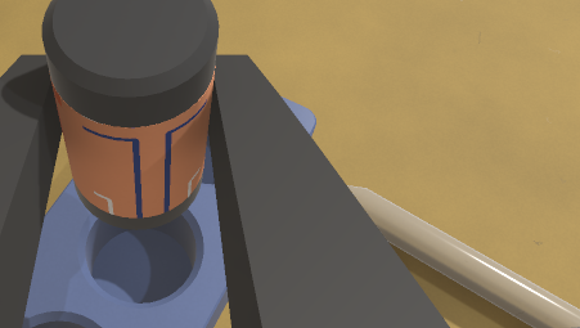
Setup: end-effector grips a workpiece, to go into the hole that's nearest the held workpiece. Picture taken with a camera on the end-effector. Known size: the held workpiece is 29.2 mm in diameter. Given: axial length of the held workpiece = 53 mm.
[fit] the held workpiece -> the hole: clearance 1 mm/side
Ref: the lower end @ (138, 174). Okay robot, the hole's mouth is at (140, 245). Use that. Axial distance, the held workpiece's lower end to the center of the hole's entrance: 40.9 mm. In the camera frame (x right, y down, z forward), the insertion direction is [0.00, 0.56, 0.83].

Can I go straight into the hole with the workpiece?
Yes. It's lined up and straight, so guide it straight in.
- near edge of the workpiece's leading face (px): (140, 224)
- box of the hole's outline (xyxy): [84, 195, 196, 300]
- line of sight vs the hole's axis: 23 degrees
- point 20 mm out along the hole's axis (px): (139, 214)
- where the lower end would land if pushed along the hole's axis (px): (141, 244)
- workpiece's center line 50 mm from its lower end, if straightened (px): (130, 29)
